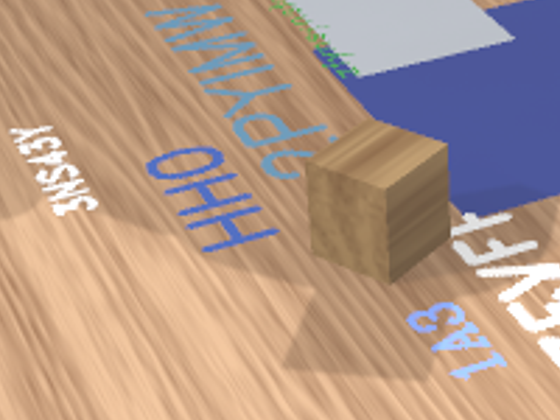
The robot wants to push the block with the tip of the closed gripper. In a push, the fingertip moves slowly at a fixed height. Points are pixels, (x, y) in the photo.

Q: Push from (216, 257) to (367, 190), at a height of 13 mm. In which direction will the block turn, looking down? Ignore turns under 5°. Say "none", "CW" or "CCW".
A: CW
